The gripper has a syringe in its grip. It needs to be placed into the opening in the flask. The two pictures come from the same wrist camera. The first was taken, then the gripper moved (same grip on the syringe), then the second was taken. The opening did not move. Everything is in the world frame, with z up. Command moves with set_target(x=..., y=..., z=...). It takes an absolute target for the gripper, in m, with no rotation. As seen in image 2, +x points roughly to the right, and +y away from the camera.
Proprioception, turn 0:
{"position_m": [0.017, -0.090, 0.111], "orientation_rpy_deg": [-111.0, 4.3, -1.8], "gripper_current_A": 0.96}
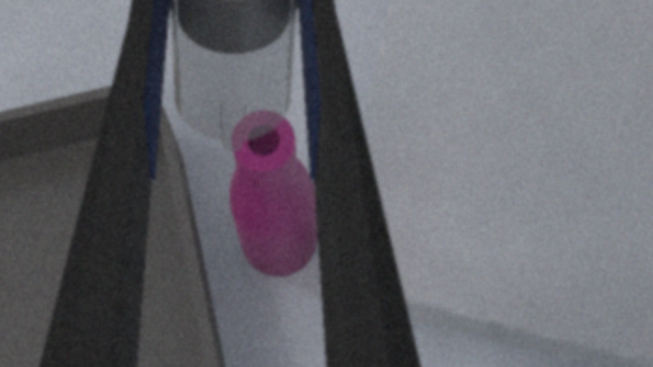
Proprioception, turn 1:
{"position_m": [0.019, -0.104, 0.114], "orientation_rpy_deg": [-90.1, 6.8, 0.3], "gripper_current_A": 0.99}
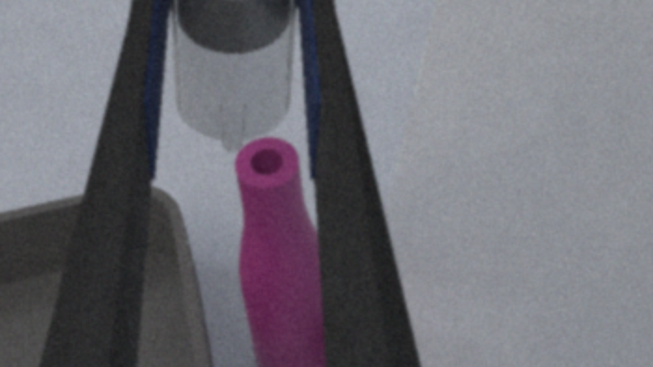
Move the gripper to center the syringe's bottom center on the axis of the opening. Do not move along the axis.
set_target(x=0.024, y=-0.100, z=0.114)
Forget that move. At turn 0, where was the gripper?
[0.017, -0.090, 0.111]
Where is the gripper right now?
[0.019, -0.104, 0.114]
